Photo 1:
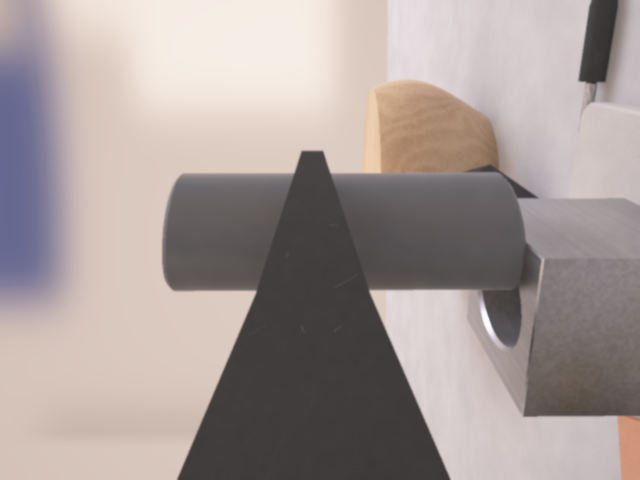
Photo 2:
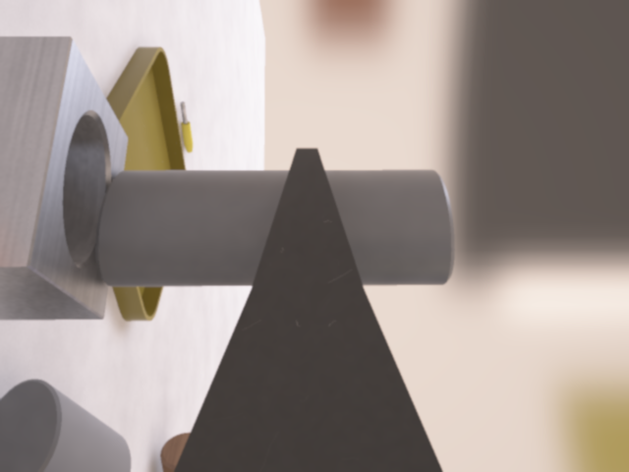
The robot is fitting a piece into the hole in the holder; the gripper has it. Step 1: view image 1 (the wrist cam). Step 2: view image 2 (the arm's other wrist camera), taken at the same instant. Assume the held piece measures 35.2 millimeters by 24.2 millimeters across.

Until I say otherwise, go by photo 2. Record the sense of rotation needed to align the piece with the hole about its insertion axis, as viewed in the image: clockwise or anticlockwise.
anticlockwise
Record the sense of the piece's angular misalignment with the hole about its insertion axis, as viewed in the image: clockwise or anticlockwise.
clockwise
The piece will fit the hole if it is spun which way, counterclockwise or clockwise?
counterclockwise
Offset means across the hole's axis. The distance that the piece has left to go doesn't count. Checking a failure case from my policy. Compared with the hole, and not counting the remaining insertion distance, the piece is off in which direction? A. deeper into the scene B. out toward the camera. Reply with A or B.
A
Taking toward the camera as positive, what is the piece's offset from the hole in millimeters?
-17 mm
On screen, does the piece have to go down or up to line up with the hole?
Up
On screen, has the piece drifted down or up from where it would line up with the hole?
Down
